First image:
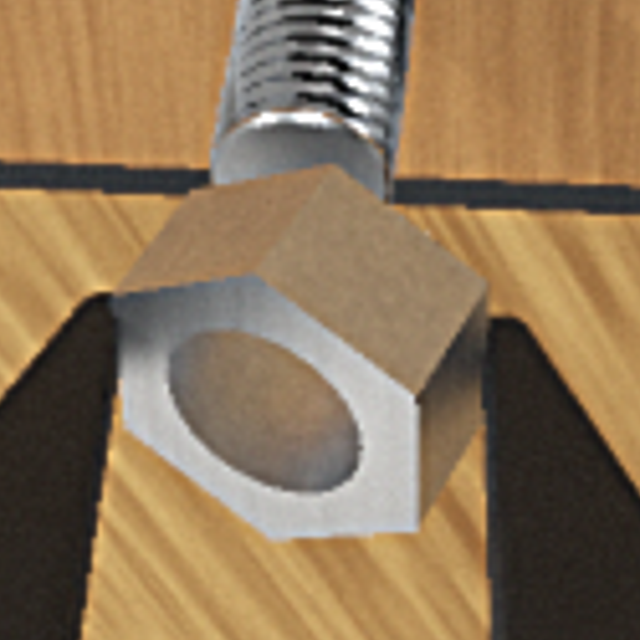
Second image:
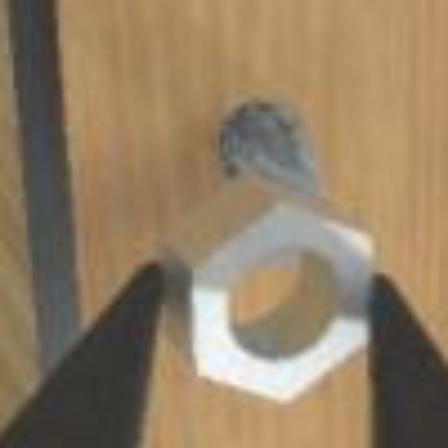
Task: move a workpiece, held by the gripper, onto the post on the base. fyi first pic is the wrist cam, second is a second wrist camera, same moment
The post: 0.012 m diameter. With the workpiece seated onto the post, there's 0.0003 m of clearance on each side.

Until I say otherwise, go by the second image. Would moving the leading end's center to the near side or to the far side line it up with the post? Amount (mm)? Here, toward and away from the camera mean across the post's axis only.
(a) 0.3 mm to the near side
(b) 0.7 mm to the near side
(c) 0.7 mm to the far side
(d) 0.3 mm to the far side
b

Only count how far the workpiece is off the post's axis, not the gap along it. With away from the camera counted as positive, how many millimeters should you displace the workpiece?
-0.7 mm

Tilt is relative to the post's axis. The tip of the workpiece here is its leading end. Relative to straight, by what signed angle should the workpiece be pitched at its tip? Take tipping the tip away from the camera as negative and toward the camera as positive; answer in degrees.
-3°

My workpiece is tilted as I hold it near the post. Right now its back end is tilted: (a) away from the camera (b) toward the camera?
a

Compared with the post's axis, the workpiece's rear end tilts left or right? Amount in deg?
Right, 20°

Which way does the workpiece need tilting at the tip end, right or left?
Right
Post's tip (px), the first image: [299, 184]
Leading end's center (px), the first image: [341, 300]
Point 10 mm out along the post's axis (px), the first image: [281, 297]
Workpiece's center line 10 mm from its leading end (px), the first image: [264, 410]
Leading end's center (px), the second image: [246, 268]
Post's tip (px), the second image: [275, 221]
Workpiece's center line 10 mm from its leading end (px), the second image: [283, 304]
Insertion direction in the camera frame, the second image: [0.03, -0.37, 0.93]
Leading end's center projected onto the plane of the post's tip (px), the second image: [243, 230]
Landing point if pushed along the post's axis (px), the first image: [358, 175]

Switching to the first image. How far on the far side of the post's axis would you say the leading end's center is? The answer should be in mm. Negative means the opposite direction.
-1.5
